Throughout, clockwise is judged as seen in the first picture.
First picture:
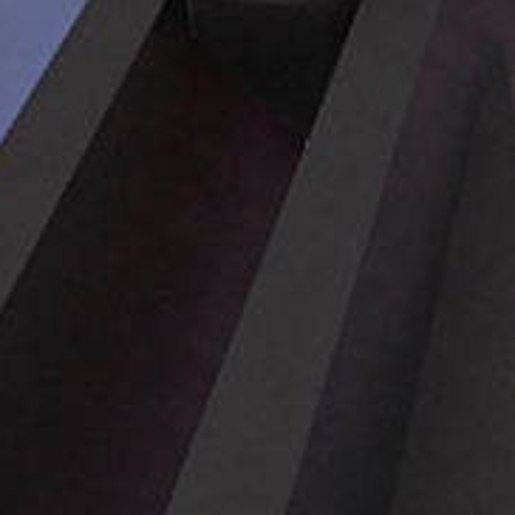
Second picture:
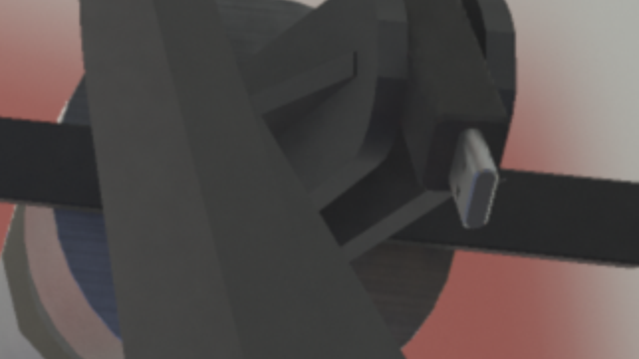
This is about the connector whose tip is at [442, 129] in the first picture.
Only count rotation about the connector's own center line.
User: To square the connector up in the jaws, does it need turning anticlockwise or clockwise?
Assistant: Anticlockwise
